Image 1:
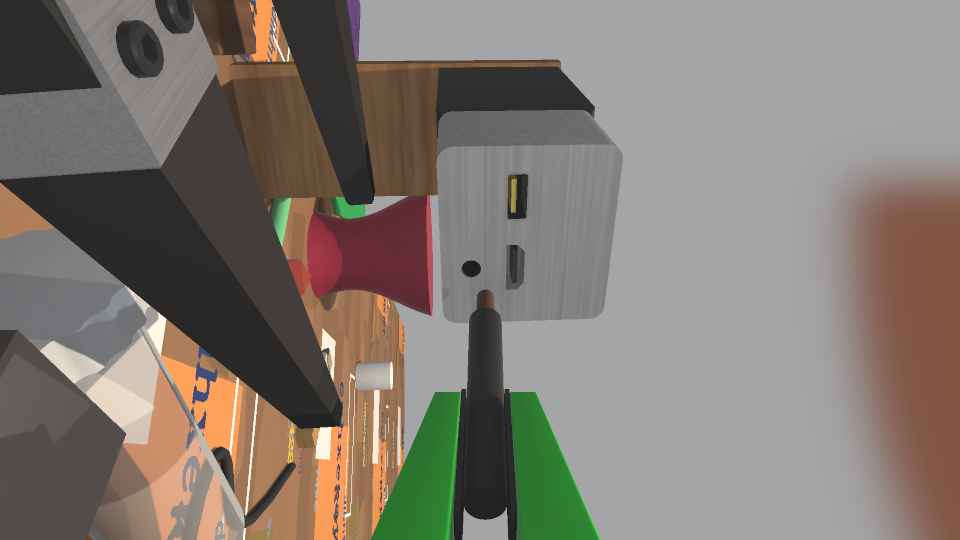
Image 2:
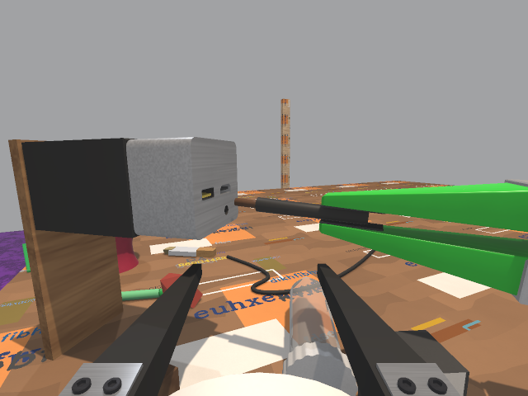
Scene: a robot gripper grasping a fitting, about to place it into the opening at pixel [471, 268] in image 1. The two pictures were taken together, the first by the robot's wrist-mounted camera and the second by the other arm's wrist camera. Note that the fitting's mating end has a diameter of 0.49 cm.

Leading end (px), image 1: (485, 296)
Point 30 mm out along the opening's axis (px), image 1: (476, 331)
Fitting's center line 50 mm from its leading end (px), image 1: (485, 407)
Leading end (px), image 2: (235, 201)
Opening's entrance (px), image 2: (226, 210)
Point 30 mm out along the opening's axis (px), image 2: (276, 212)
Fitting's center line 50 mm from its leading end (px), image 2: (318, 211)
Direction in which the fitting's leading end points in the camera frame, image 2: [-0.92, -0.11, 0.37]
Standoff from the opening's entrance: 3 mm
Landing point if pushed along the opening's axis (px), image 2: (231, 201)
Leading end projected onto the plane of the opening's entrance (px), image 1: (484, 291)
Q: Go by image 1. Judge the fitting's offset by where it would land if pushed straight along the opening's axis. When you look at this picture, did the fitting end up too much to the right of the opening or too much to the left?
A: right
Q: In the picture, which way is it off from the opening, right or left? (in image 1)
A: right
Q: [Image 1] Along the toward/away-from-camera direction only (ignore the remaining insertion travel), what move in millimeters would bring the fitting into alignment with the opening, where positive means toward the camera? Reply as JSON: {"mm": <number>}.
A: {"mm": 8}
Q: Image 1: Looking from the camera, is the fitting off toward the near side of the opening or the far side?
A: Far side
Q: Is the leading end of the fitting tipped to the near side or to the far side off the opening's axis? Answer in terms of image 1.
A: Far side
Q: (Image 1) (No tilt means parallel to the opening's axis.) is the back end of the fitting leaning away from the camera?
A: no
